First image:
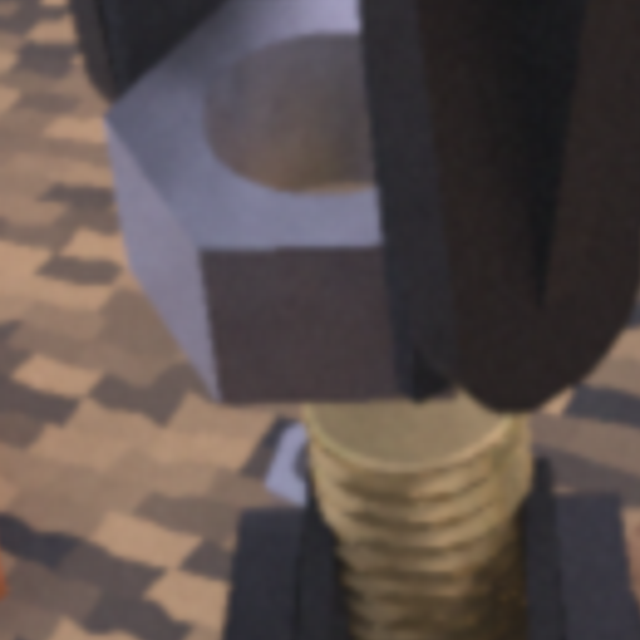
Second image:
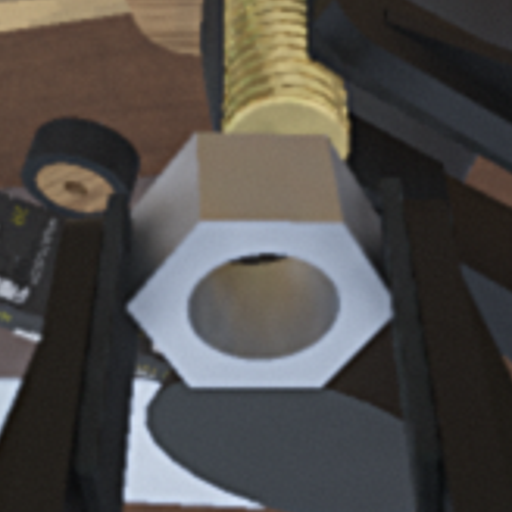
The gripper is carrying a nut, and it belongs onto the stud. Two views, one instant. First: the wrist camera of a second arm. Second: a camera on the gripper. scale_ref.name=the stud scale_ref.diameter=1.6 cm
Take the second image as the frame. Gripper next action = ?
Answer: Swing the nut's rear end 4 deg to the left, pivoting on its leading end. Shift the nut 4 mm to the right and 2 mm toward the viewer. Then guide it straight on.
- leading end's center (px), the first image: (343, 264)
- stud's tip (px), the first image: (411, 385)
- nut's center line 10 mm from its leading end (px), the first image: (334, 151)
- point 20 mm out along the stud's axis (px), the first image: (385, 155)
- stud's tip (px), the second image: (286, 147)
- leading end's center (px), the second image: (253, 214)
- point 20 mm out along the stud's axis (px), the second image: (292, 276)
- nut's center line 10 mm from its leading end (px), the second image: (260, 282)
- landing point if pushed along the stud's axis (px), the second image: (253, 158)
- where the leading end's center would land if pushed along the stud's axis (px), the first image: (357, 364)

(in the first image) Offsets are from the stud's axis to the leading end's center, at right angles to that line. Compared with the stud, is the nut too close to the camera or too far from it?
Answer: Too far

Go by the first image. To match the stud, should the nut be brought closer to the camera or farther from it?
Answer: Closer

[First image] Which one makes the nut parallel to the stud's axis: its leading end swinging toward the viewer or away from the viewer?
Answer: toward

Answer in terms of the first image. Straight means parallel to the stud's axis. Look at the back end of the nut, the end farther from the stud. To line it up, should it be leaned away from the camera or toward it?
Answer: Away
